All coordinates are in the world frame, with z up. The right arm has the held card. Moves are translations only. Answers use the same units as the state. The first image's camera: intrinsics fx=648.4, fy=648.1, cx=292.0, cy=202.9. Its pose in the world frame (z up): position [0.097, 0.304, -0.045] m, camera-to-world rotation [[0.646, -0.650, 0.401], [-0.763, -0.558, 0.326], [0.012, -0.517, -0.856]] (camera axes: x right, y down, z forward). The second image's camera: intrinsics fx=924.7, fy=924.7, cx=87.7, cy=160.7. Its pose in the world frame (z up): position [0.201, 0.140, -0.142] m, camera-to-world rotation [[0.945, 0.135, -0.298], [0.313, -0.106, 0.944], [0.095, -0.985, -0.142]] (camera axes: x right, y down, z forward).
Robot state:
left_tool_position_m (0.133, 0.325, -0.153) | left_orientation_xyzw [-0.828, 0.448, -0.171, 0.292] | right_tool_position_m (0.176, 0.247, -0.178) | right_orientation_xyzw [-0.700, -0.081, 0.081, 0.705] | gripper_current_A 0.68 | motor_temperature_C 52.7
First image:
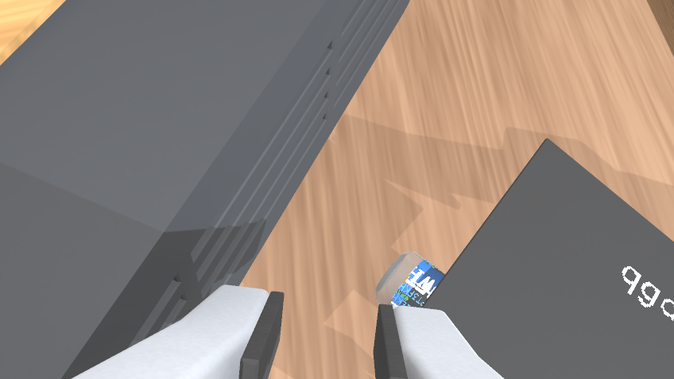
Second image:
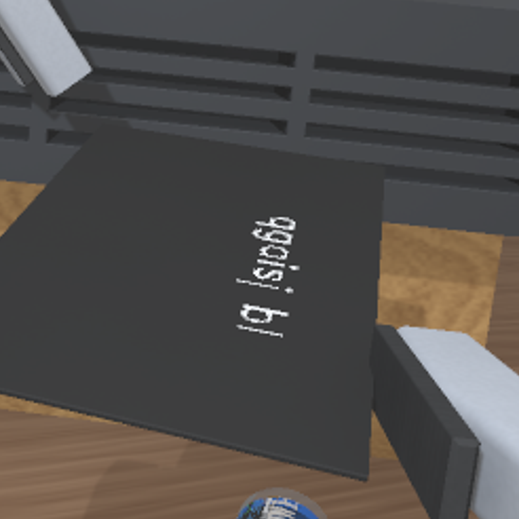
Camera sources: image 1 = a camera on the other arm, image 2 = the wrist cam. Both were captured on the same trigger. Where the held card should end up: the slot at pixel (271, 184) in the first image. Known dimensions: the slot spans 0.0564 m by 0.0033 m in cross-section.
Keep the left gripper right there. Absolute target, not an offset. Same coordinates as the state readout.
(0.133, 0.325, -0.153)

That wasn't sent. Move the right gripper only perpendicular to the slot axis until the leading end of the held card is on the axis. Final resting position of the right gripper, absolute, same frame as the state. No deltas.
(0.163, 0.244, -0.177)
